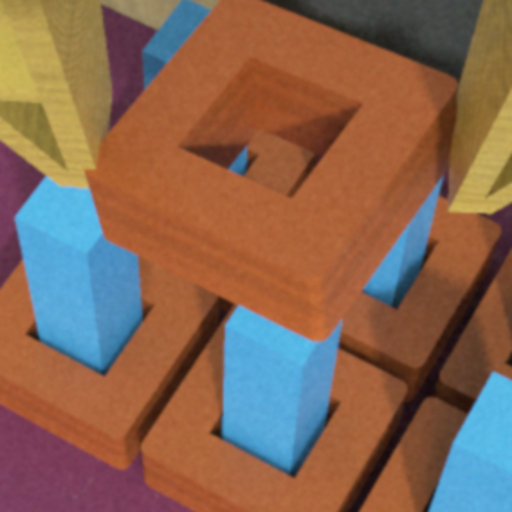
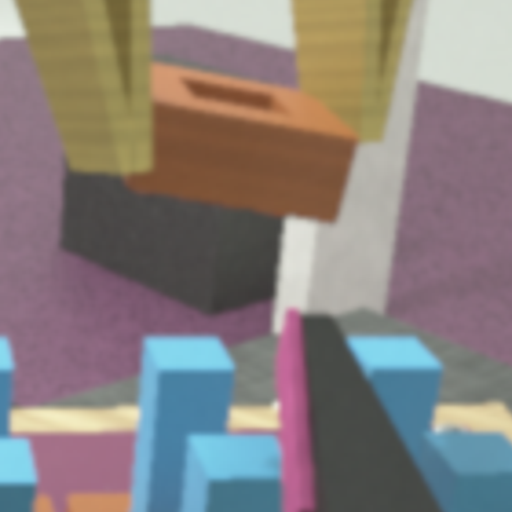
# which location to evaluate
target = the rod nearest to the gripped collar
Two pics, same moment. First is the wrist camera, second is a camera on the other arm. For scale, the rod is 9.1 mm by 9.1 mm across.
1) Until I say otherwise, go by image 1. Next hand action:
Tilt the gripped collar's rear end 7 degrees right and 3 degrees closer to the camera, pivoting on its bottom. Twist it 3 degrees counterclockwise, as seen from its rear end. Move the gripped collar 1.6 mm right. Then push it straight on.
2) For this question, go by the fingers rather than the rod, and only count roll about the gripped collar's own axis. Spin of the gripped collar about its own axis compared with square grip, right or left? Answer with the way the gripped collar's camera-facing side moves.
left
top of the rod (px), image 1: [285, 311]
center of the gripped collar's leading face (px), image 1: [279, 195]
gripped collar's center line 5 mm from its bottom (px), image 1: [274, 161]
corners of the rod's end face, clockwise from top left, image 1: [268, 259], [345, 298], [303, 365], [225, 325]
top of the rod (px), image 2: [188, 353]
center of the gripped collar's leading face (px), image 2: [215, 178]
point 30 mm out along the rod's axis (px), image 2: [212, 107]
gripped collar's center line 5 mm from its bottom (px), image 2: [225, 136]
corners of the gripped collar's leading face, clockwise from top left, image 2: [104, 135], [289, 168], [339, 226], [126, 190]
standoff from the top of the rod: 21.5 mm
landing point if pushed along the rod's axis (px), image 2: [198, 350]
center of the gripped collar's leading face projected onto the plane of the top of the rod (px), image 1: [270, 312]
